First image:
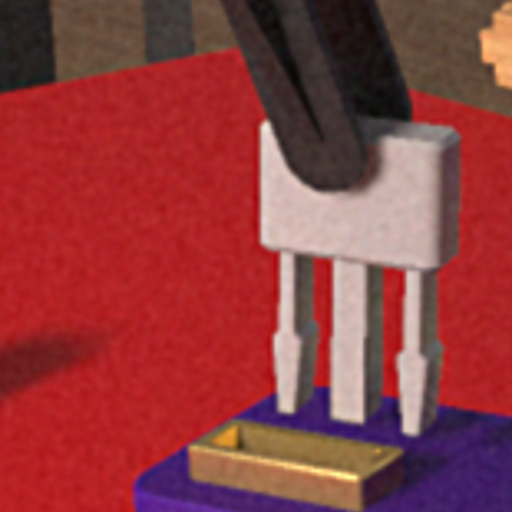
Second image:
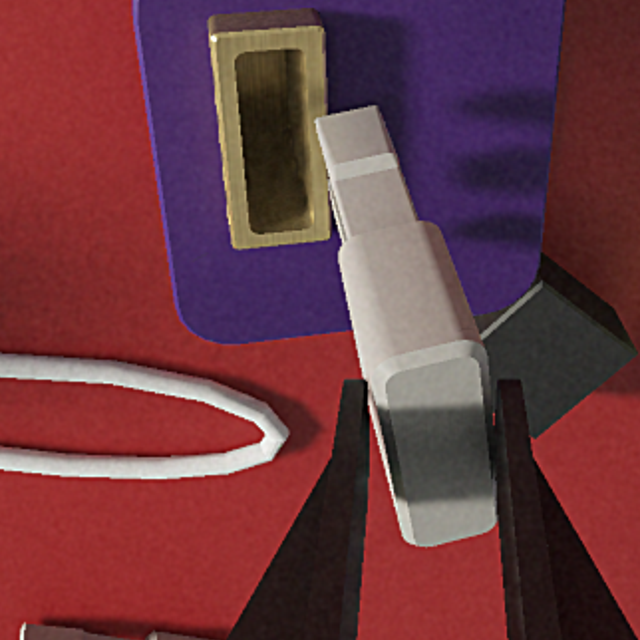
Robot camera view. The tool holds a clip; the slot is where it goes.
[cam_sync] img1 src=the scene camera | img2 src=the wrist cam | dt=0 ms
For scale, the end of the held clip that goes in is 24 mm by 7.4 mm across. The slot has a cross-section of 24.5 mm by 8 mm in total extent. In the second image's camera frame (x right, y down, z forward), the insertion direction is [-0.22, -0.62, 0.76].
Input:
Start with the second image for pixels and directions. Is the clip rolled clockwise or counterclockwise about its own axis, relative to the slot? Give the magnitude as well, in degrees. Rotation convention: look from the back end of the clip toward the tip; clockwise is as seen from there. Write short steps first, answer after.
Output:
Across its tip, its midline runs from (329, 193) to (390, 179)
Matched to the slot, that would run from (329, 189) to (390, 183)
So it's rolled about 8° counterclockwise
=> Counterclockwise, 8°

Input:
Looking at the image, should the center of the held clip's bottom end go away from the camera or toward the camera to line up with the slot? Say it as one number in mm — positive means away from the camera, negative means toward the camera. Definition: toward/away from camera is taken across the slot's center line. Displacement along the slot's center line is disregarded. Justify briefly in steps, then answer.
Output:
The second image: tip at (360, 186), slot at (276, 146)
The first image: tip at (357, 414), slot at (294, 446)
Let g be the gap along the axis, d the offset away from the second image's camera, and s the offset to the right in the second image
s ≈ 8.3 mm
In the second image it looks 6.7 mm out along the axis: 0.51 g + 0.86 d - 0.05 s = 6.7
In the first image it looks 4.2 mm out along the axis: 0.93 g - 0.13 d + 0.34 s = 4.2
Solving: g = 2.4 mm, d = 6.8 mm
=> -6.8

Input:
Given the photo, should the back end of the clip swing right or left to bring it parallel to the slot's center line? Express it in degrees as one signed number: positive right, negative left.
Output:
0

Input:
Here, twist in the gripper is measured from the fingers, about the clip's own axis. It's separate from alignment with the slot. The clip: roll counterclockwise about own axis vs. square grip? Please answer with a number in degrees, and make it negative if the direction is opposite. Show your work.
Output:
Across its tip, its midline runs from (329, 193) to (390, 179)
Square in the fingers, that would run from (329, 190) to (390, 182)
So it's rolled about 6° counterclockwise
=> 6

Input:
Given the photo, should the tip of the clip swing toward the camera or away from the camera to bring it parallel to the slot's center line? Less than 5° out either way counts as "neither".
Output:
neither

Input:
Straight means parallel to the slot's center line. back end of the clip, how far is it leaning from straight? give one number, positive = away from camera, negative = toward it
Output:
+4°

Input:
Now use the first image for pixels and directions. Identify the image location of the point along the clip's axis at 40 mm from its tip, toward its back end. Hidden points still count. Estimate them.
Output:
(359, 148)

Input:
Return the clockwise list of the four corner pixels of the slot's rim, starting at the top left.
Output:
(207, 442), (237, 424), (382, 450), (354, 470)

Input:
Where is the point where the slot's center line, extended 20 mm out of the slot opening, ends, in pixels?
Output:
(286, 313)

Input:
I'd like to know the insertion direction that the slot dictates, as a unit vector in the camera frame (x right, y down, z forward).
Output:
[0.07, 0.98, 0.19]

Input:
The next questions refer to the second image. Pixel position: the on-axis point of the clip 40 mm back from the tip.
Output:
(436, 432)

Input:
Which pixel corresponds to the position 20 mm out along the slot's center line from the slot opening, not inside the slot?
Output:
(298, 243)

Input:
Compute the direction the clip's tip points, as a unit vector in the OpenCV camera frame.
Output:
[-0.23, -0.66, 0.72]

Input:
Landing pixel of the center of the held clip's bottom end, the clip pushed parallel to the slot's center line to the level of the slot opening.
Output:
(356, 175)

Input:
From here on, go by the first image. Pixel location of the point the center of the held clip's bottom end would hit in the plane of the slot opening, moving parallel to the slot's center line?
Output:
(358, 430)

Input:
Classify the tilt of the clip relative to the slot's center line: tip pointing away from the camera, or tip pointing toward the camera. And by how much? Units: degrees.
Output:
Away, 1°

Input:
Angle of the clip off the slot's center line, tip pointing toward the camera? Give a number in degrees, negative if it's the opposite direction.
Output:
-1

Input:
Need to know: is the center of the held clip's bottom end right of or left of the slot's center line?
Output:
Right

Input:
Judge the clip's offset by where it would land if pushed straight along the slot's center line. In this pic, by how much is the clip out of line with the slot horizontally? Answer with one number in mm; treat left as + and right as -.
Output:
-9.3 mm
